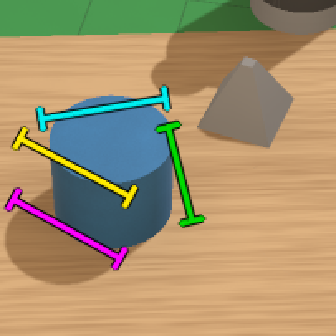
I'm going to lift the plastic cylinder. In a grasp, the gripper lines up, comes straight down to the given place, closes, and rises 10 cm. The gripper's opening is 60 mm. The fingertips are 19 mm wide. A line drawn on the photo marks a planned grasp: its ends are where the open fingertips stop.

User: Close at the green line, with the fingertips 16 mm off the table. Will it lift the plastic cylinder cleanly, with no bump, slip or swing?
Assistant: No.
